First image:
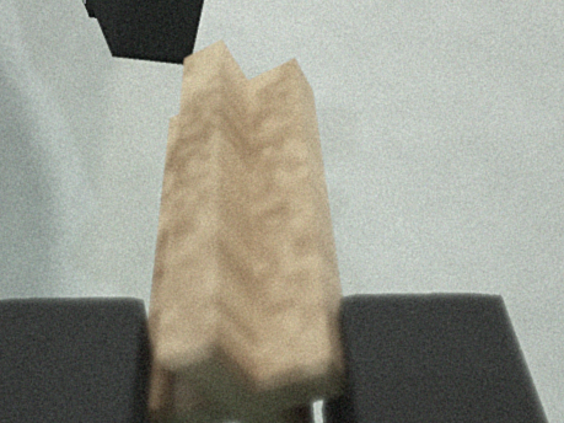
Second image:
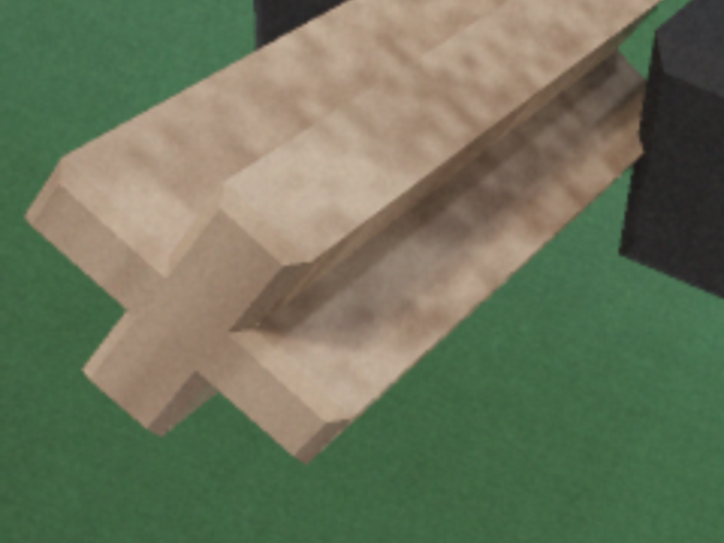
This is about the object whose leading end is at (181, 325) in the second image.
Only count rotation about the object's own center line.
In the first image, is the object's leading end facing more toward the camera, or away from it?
Away

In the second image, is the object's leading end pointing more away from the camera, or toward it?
Toward

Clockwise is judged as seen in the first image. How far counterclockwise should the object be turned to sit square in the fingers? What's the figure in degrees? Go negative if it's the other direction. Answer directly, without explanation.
-29

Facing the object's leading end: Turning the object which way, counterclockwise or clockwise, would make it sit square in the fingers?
Counterclockwise
